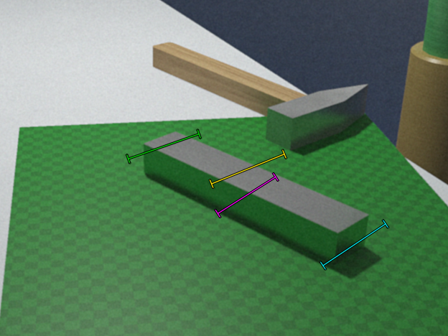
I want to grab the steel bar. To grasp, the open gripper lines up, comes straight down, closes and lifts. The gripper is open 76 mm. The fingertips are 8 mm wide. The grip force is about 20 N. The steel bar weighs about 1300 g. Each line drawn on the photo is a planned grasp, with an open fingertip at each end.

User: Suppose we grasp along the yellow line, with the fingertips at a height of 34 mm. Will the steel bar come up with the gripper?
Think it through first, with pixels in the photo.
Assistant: Open fingertips: (211, 183) and (284, 154)
Way in: clear.
Between the pads: nothing. They close 8 mm short of it.
Answer: No.
